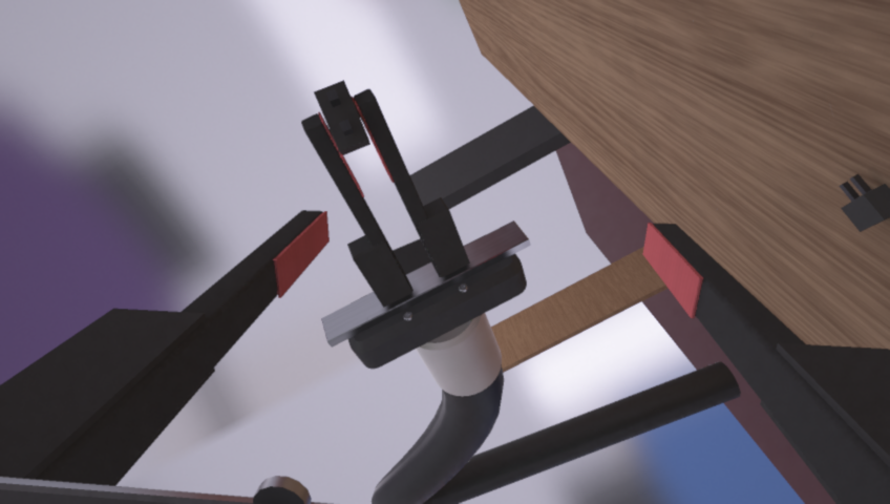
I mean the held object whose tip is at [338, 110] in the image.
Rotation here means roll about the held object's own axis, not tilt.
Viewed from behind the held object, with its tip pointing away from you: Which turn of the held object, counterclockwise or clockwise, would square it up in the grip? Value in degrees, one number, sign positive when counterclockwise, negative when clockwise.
-3.8
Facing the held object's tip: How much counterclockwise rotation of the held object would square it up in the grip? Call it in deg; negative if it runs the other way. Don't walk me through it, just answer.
3.8
